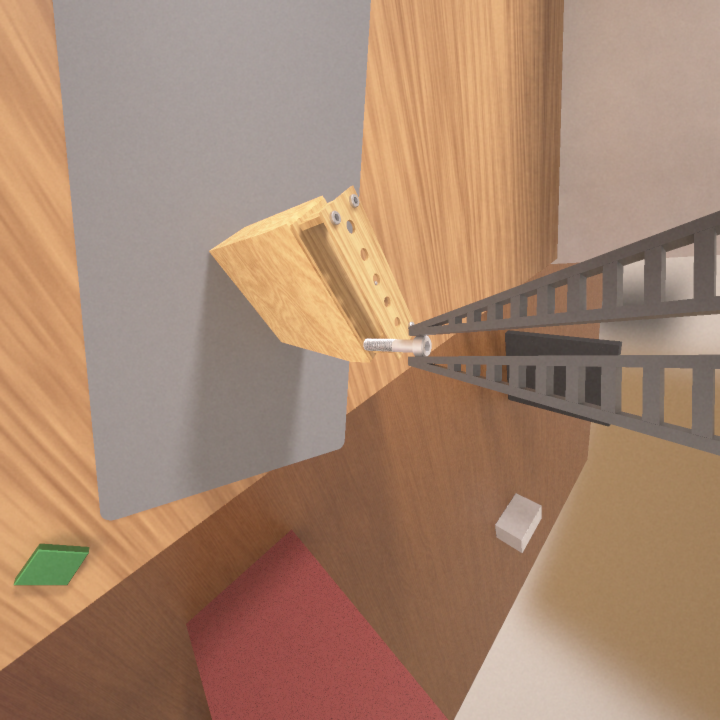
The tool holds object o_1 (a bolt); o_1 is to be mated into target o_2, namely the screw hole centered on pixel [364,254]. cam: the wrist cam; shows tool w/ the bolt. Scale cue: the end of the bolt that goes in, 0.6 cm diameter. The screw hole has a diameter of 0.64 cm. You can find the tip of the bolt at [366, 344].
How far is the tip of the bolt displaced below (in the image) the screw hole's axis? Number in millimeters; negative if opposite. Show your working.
Tip at [366, 344], screw hole at [364, 254]
Gap along the axis ≈ 3.0 mm
Pushed straight in, it lands at [362, 344]
Its miss has a component of 88.9 px toward the bottom of the picture
Scale that way ≈ 2.05 px/mm
Offset = 88.9 / 2.05 = 43.4 mm
Answer: 43.4

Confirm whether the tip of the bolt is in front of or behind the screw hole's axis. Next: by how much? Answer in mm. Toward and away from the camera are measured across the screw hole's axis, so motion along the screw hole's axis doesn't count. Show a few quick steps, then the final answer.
Tip at [366, 344], screw hole at [364, 254]
Gap along the axis ≈ 3.0 mm
Pushed straight in, it lands at [362, 344]
Its miss has a component of 15.2 px toward the viewer
Scale that way ≈ 1.24 px/mm
Offset = 15.2 / 1.24 = 12.3 mm
Answer: In front, 12.3 mm

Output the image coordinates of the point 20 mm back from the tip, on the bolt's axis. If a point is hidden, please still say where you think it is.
[402, 345]

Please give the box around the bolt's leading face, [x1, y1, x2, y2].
[363, 338, 370, 350]

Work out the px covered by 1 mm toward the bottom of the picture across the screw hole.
2.1

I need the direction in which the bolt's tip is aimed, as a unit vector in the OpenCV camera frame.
[-0.79, -0.06, 0.60]

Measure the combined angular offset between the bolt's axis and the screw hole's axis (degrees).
3 deg
